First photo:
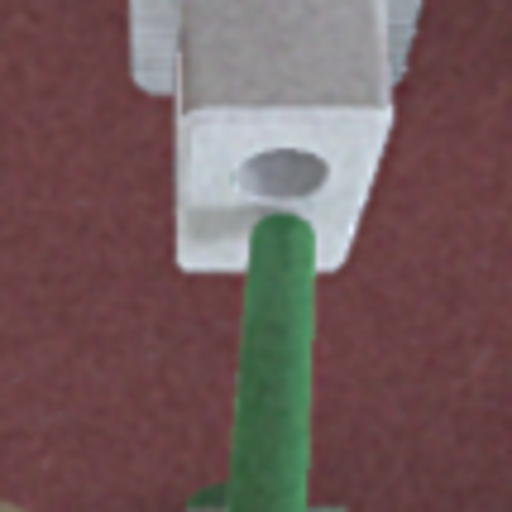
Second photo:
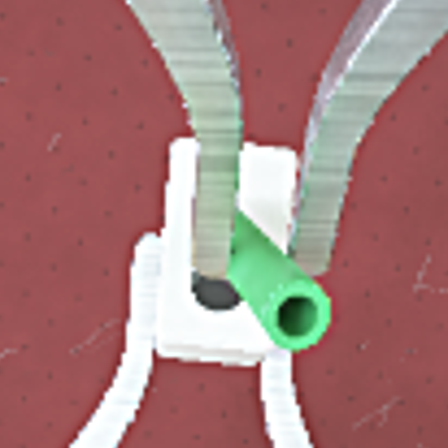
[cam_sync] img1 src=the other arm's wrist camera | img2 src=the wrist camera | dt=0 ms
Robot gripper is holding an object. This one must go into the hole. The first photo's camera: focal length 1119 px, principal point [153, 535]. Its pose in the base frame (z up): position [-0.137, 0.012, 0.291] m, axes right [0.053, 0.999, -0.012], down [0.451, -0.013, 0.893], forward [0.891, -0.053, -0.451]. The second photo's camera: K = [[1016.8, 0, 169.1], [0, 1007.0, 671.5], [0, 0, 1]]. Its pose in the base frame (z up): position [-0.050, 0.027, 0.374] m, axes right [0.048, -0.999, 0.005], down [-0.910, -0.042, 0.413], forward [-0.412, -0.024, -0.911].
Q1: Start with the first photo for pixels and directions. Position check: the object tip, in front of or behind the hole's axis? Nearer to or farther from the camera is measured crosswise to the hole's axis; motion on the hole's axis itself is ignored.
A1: Behind

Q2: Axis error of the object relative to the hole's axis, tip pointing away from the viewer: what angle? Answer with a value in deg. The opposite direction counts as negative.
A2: 20.5

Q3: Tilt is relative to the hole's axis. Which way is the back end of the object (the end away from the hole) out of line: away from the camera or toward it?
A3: Toward it

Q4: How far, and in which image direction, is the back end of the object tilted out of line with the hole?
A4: 3.6° to the left

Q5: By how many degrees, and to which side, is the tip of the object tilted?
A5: 3.6° to the right
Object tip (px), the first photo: [282, 239]
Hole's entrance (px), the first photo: [281, 177]
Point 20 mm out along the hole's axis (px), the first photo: [287, 377]
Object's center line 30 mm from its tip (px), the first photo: [267, 478]
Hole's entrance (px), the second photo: [219, 282]
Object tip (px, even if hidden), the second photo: [219, 223]
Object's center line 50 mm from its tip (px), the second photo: [283, 299]
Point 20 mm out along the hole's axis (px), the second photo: [229, 255]
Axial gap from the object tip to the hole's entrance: 2.2 mm
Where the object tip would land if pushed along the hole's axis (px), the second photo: [219, 226]
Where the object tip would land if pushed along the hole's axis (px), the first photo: [282, 219]

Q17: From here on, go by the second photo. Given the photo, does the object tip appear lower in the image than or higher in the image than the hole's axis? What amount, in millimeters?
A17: Higher, 7.6 mm

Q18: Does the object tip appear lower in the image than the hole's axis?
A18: No

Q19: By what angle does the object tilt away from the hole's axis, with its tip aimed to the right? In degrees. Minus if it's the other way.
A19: -4.2

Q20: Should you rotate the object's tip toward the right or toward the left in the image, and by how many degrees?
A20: Toward the right, 4.2°
